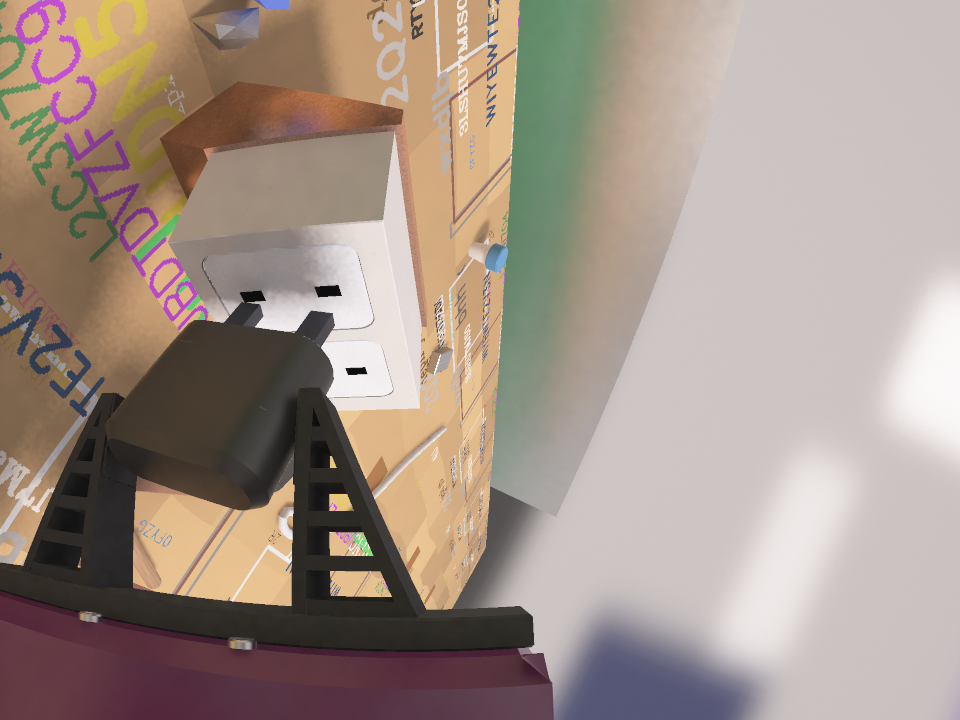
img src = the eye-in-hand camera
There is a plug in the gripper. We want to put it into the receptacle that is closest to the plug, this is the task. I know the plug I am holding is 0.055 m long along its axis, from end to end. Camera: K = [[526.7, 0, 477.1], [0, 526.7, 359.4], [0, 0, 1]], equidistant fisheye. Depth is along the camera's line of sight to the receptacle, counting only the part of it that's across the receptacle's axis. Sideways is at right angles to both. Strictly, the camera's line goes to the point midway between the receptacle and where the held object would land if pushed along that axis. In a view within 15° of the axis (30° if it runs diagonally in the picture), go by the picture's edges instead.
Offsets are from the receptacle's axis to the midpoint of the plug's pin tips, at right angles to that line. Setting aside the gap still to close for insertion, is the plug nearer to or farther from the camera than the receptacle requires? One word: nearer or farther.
farther
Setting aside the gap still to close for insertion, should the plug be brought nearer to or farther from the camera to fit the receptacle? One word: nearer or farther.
nearer
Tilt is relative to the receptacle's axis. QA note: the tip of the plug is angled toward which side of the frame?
Right
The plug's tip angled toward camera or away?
away
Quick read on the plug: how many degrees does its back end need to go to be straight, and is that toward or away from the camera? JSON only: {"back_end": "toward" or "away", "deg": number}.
{"back_end": "away", "deg": 9}
